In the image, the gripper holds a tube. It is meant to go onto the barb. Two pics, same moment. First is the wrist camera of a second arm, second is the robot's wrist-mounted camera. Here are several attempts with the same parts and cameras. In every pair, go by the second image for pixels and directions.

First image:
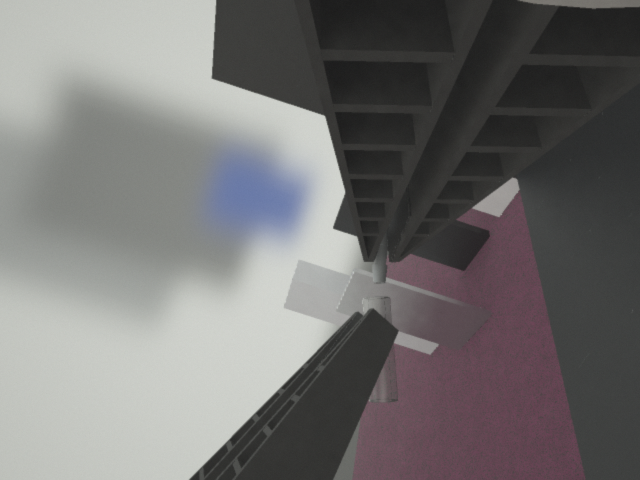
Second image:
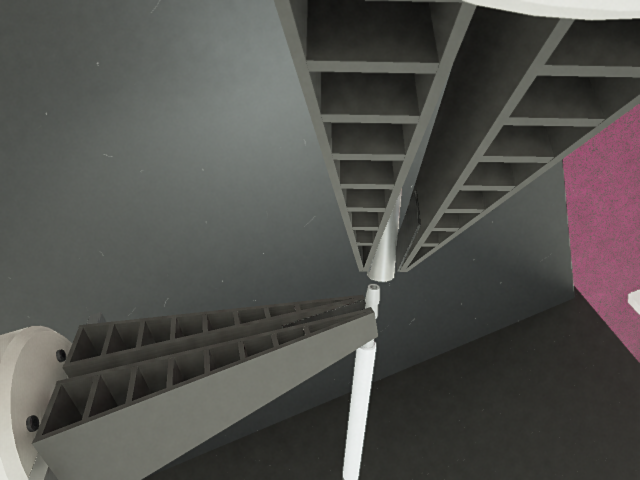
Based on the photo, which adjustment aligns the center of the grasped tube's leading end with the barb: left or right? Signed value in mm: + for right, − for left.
-2.0
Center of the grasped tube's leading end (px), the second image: (380, 275)
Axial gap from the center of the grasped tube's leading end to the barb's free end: 5.4 mm

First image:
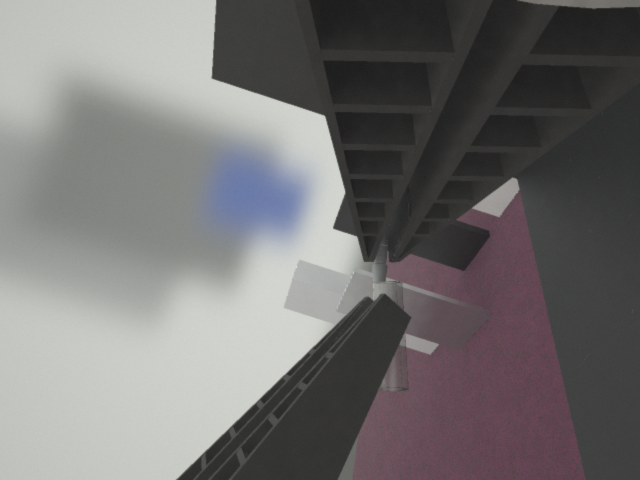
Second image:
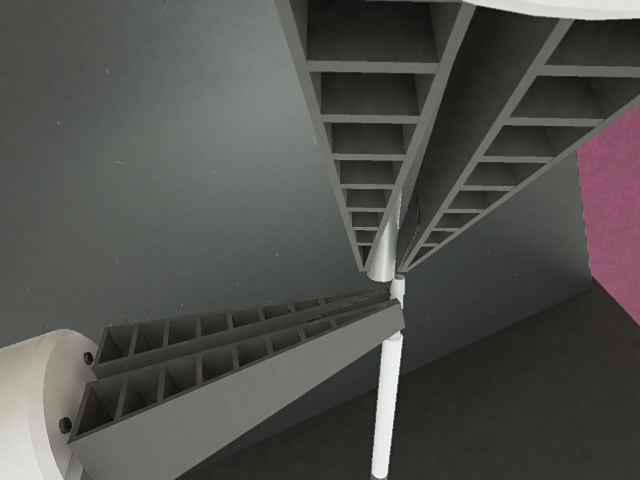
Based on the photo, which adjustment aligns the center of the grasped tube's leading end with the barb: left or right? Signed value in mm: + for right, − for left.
7.1
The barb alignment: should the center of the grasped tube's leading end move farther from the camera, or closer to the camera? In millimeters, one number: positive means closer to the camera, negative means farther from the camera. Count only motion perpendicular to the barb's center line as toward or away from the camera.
-1.4
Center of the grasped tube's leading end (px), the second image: (380, 275)
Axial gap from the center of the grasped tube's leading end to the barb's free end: 0.6 mm

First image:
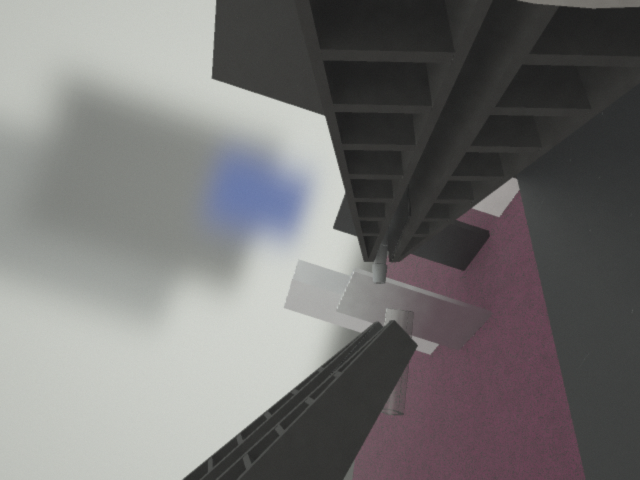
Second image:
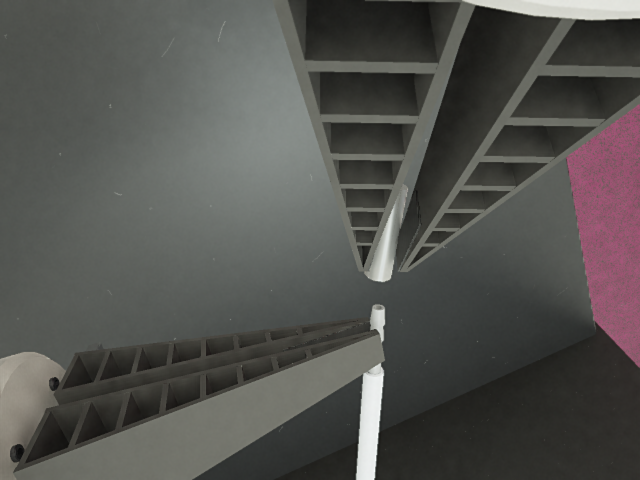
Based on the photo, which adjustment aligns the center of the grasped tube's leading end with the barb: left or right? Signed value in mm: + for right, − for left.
1.3
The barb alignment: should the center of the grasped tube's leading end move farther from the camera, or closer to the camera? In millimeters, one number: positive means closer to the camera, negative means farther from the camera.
8.7
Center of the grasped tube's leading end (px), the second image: (377, 275)
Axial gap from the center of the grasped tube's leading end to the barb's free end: 9.3 mm

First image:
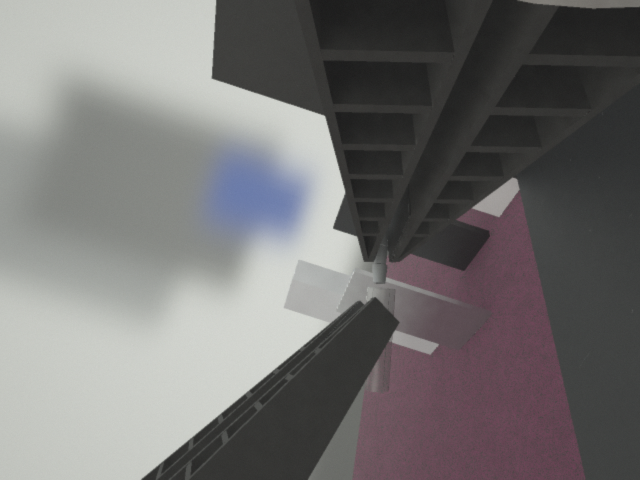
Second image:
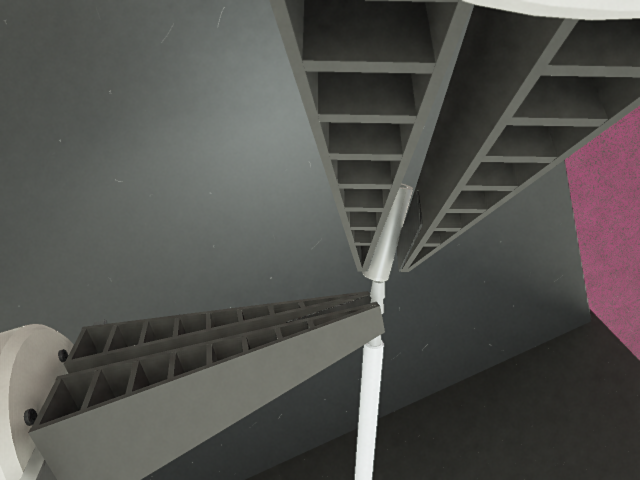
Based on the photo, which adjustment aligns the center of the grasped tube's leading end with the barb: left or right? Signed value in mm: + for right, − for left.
1.6
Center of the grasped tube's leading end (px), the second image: (374, 275)
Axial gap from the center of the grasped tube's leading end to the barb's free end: 2.0 mm

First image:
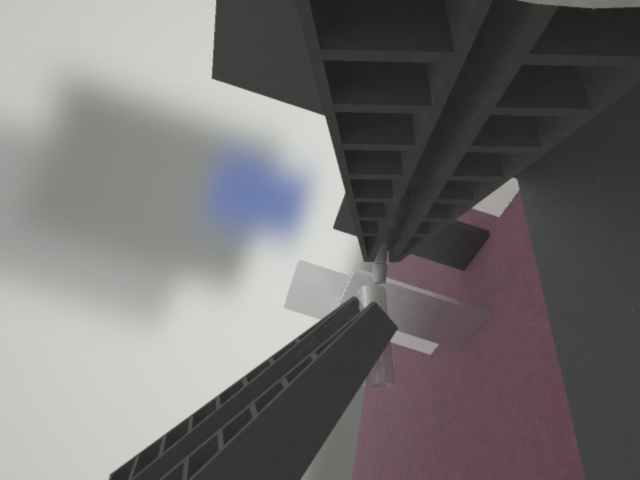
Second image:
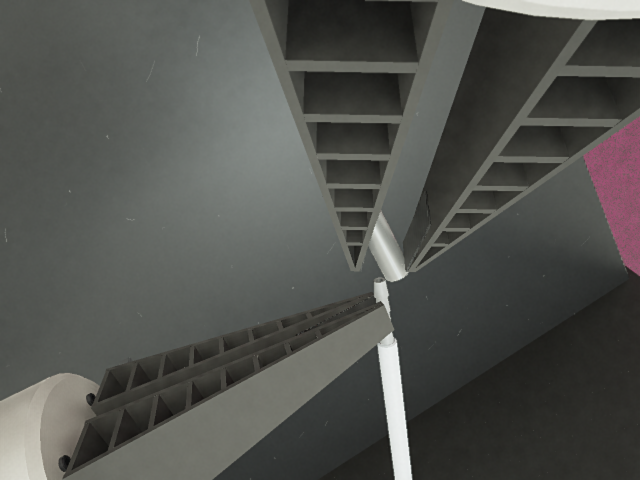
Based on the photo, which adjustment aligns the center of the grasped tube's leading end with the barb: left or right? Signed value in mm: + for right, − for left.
-7.4
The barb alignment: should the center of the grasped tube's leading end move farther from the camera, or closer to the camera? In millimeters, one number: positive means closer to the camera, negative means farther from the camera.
0.9
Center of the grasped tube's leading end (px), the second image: (397, 273)
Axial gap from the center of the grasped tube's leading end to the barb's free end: 1.8 mm
